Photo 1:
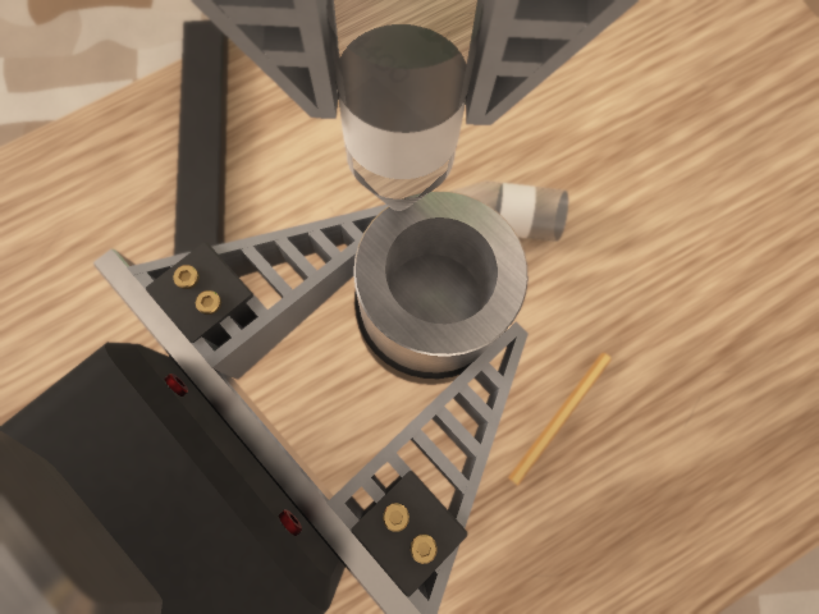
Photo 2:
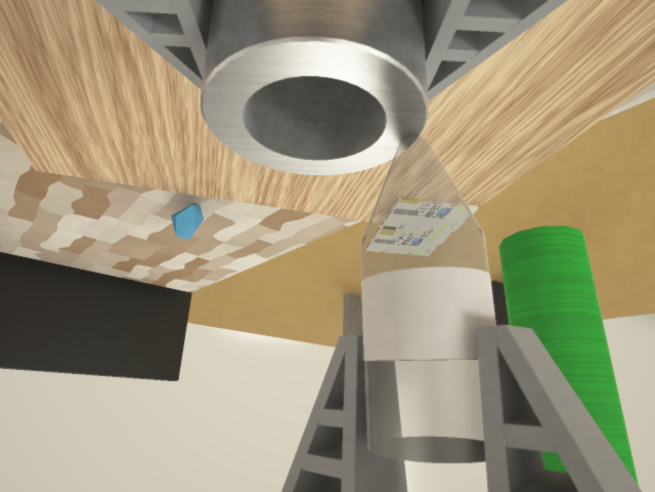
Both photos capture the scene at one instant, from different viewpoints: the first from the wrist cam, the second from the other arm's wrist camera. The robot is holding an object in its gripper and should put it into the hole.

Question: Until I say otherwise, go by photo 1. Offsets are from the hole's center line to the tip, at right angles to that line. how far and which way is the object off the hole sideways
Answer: 11 mm left

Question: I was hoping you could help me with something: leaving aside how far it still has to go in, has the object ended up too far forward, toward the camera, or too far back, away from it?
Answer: back

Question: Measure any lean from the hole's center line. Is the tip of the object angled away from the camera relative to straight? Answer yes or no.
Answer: no
